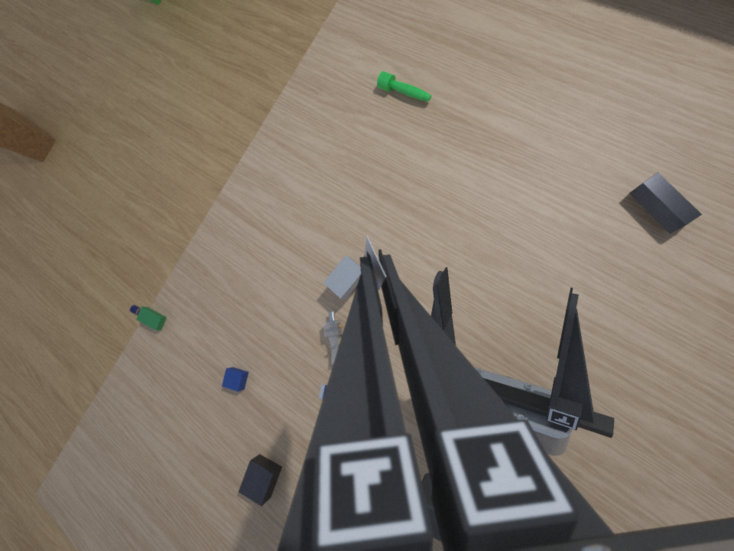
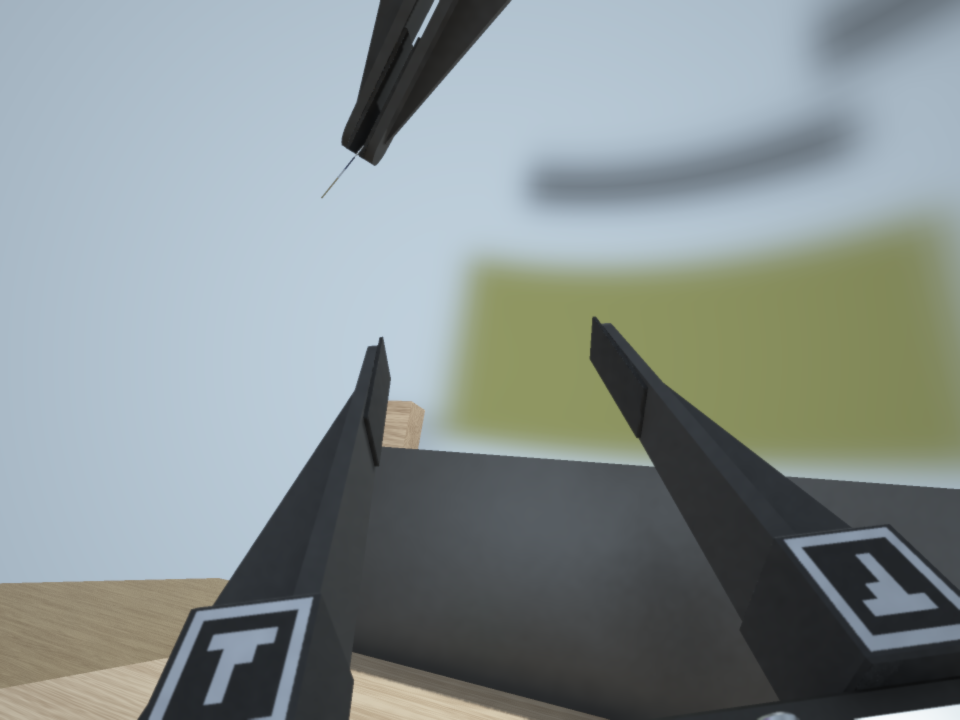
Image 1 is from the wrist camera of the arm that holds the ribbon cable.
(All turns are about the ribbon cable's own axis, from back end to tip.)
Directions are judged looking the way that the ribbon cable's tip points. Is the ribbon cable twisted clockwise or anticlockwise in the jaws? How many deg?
18 degrees anticlockwise
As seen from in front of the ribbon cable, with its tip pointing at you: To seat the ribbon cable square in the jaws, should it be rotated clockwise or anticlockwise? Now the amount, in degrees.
18 degrees anticlockwise
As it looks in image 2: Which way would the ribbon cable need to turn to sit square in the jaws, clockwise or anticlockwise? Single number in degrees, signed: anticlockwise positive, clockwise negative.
+18
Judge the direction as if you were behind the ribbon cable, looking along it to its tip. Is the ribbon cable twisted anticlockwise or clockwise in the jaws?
Anticlockwise
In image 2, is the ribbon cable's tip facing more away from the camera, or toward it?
Toward
